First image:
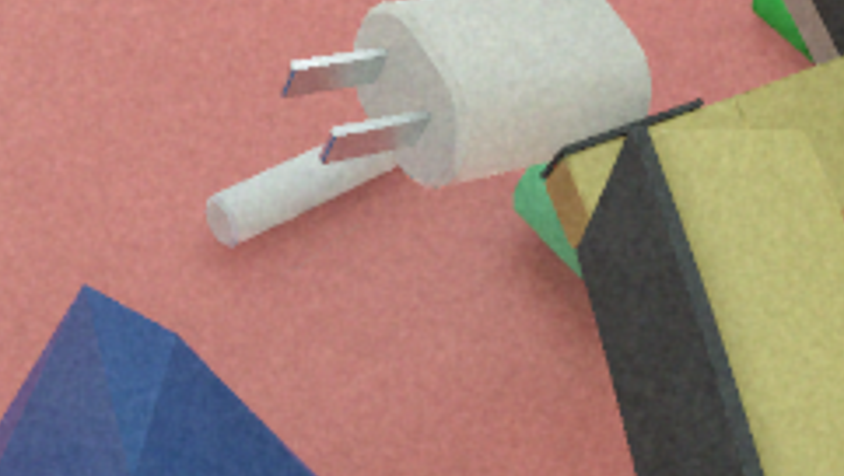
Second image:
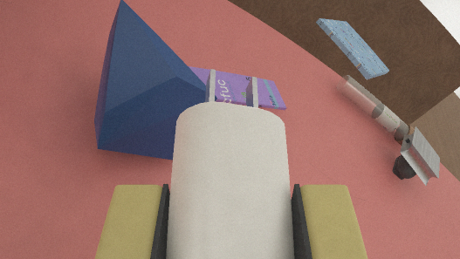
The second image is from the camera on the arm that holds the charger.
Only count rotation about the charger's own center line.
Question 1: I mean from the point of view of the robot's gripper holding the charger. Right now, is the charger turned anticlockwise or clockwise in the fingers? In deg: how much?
Clockwise, 15°

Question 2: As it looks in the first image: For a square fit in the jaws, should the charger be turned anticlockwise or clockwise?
Clockwise

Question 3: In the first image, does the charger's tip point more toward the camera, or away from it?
Toward
